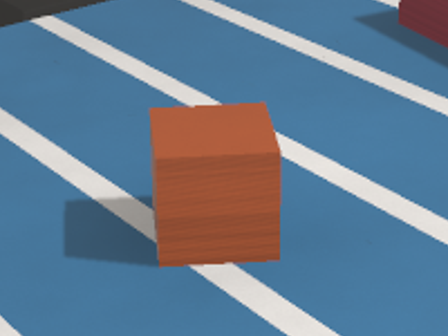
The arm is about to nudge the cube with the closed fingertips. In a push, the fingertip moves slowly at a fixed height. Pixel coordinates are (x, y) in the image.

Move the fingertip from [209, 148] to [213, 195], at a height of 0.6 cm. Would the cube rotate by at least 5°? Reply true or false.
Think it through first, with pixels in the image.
In the image, it goes mostly down.
The center of mass is at [213, 182]. Projected to the push's height, it's at [213, 214].
The push's line passes through the center of mass.
Pushing down, through the center of mass, slides it with almost no turn.
Answer: false
